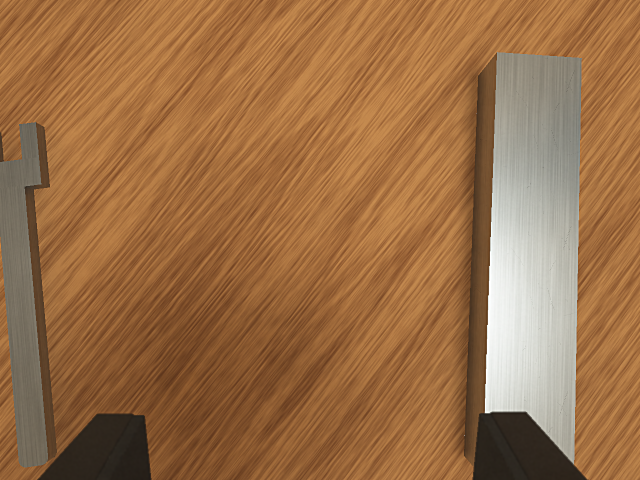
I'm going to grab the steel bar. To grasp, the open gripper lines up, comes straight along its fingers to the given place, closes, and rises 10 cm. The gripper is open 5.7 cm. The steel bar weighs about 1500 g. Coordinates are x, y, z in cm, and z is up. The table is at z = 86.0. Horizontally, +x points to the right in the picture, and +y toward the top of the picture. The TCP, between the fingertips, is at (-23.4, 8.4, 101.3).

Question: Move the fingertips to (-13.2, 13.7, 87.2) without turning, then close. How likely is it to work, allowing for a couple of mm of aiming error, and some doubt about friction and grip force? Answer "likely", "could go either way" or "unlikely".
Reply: could go either way
